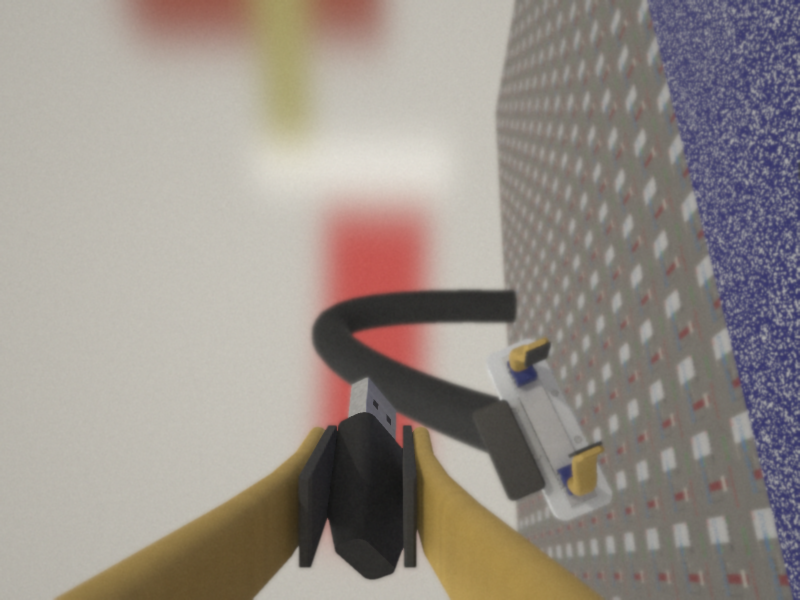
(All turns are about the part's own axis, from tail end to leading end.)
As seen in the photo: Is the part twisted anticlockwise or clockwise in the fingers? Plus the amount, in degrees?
31° anticlockwise
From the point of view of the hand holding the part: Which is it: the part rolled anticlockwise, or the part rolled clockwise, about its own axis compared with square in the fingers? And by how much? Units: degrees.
31° anticlockwise
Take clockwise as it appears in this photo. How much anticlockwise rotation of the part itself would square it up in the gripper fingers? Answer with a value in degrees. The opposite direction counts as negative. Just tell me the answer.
-31
